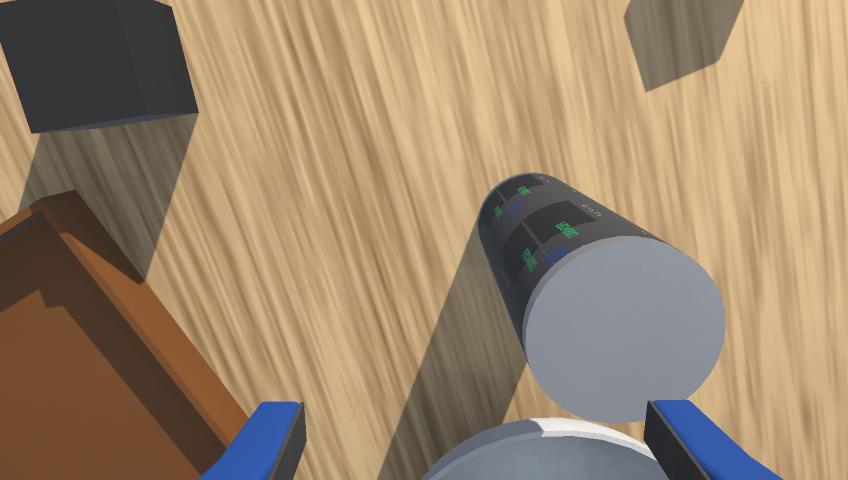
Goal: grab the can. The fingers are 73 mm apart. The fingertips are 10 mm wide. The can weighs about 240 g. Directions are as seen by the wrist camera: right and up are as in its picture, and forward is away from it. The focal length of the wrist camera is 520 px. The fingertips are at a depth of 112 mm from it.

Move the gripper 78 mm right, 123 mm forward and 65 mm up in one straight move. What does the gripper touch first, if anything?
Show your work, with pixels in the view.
Path of the gripper's tip: (474, 420) to (620, 182)
Height above the table: 163 mm to 27 mm
After 34 mm, a finger hits the can at (666, 348).
Answer: The can

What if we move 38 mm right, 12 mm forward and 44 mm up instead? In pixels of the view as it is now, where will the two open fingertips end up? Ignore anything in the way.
(474, 218) and (780, 216)

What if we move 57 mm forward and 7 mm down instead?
(345, 380) and (570, 379)
